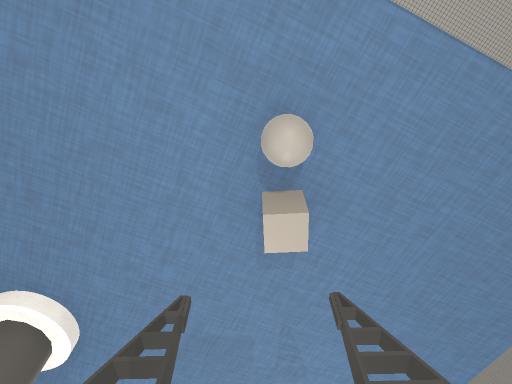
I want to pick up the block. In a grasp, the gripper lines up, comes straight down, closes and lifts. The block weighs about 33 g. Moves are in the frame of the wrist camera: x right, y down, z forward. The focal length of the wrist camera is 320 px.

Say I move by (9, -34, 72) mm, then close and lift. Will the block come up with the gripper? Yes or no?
Yes
